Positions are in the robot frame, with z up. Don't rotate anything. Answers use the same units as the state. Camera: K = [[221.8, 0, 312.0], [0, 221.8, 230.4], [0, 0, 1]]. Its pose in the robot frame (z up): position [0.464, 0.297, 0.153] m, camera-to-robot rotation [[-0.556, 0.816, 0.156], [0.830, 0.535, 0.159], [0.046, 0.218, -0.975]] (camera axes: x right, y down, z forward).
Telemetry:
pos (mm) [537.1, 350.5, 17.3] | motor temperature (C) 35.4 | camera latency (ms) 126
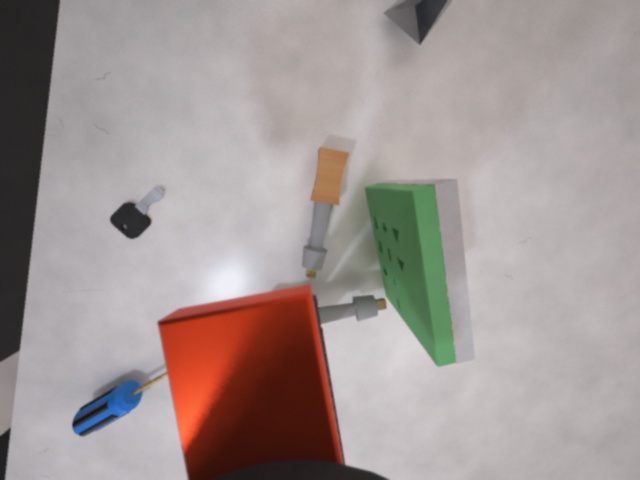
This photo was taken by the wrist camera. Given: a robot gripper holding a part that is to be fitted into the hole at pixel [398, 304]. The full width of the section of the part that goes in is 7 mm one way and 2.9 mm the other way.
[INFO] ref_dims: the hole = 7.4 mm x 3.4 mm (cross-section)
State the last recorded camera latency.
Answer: 126 ms
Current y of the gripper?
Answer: 350.5
